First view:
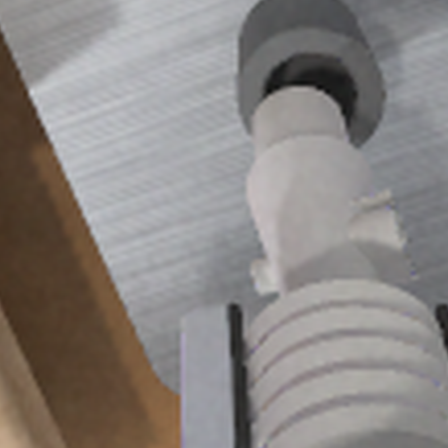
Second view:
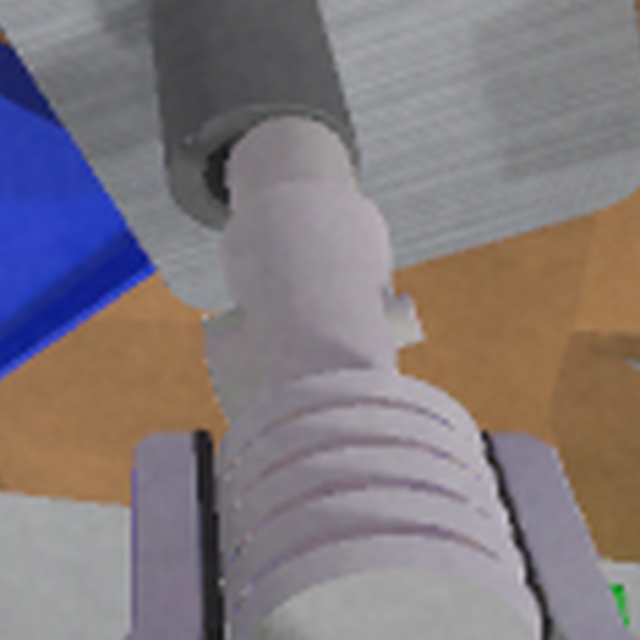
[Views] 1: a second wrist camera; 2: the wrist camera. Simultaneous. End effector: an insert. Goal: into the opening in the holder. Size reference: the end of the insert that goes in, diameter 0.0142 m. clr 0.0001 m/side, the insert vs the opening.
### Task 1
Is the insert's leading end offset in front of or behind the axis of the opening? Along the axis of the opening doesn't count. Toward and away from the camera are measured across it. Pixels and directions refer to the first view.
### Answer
behind
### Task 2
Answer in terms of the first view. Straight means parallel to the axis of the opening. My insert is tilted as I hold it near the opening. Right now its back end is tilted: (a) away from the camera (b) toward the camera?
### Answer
a
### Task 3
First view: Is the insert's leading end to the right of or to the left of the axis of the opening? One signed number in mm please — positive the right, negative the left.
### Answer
-2.8
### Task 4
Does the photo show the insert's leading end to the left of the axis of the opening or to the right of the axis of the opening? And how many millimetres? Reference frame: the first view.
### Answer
left, 2.8 mm
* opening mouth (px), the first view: (310, 98)
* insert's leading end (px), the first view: (297, 122)
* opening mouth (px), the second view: (264, 175)
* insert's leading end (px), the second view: (287, 166)
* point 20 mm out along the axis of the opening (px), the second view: (292, 320)
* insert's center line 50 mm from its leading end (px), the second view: (361, 540)
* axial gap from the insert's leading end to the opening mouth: 1.8 mm
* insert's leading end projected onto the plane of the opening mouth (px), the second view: (284, 154)
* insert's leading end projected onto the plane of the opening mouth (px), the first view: (296, 118)
